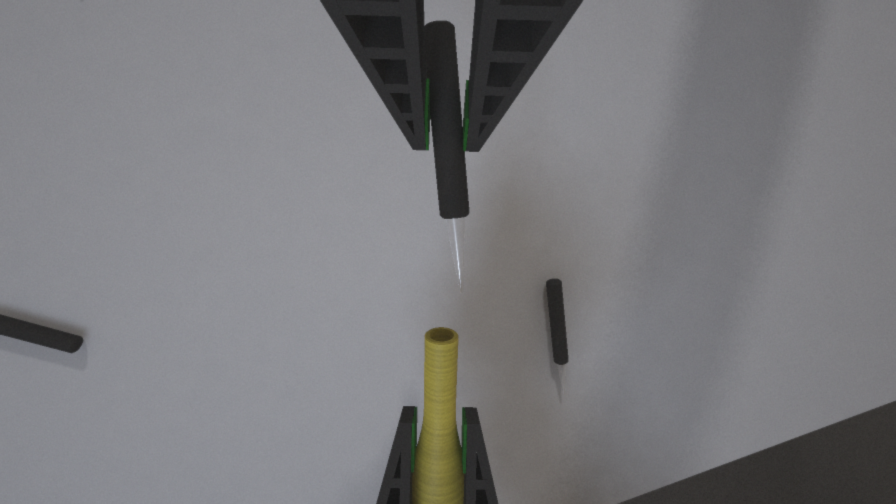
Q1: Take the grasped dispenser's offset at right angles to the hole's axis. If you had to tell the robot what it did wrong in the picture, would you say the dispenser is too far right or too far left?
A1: I'd say it's too far right.
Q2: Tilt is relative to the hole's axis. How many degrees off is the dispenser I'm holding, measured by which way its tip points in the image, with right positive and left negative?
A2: 7°
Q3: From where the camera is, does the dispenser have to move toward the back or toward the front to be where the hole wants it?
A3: front
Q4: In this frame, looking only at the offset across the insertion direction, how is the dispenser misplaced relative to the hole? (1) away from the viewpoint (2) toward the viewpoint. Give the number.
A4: 1
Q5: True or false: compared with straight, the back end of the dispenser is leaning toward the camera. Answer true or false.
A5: false
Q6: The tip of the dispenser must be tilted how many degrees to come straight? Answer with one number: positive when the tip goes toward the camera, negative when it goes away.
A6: -7°
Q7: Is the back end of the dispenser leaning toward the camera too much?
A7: No
